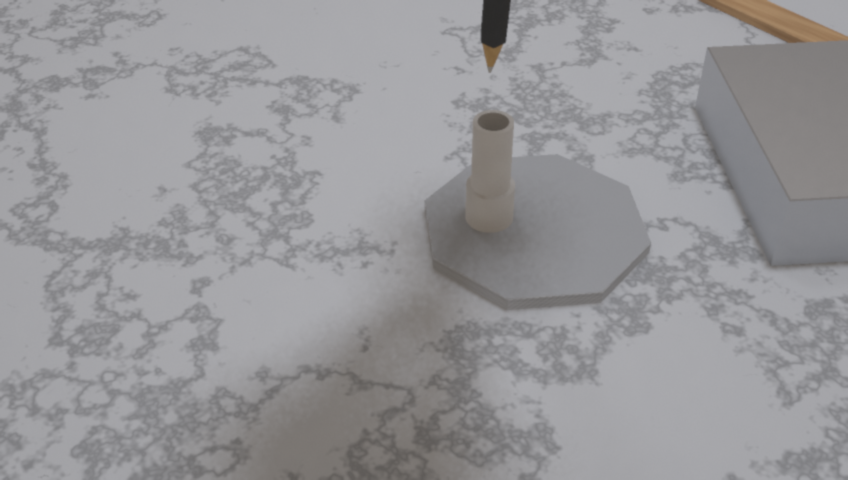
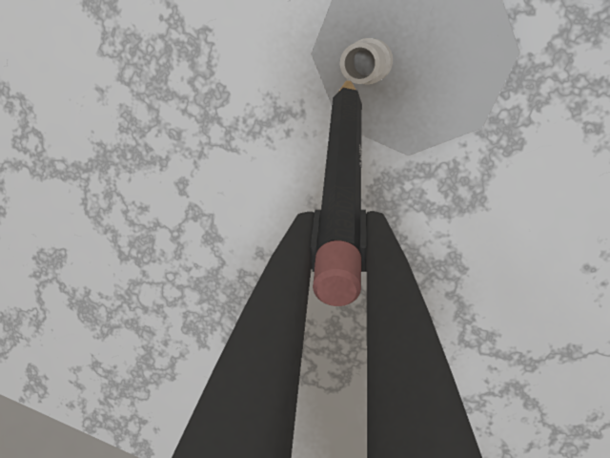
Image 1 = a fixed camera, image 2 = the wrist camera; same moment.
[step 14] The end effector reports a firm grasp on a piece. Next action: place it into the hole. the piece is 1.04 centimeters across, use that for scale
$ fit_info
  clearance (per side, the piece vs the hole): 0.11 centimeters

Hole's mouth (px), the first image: [493, 121]
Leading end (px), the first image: [489, 72]
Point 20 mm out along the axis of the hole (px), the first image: [495, 78]
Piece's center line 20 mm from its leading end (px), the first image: [493, 37]
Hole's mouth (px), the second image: [359, 63]
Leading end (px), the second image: [348, 79]
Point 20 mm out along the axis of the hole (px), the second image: [353, 64]
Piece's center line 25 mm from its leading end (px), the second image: [347, 106]
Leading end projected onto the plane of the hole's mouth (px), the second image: [356, 76]
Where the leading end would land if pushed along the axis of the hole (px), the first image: [487, 128]
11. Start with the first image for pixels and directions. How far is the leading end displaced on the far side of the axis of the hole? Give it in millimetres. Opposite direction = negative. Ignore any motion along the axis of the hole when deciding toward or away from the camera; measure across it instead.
-4.8
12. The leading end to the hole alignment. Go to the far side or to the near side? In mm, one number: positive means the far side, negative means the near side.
4.8
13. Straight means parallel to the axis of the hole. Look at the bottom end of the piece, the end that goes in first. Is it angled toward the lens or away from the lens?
away
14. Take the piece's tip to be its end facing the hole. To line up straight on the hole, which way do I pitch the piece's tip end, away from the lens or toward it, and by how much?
Toward the lens, 19°
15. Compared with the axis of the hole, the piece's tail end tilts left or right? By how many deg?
Right, 2°
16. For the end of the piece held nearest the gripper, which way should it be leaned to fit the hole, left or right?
left
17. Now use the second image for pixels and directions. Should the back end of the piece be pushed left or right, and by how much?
Left, 6°
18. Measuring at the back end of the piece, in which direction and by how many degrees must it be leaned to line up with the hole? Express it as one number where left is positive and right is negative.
+6°
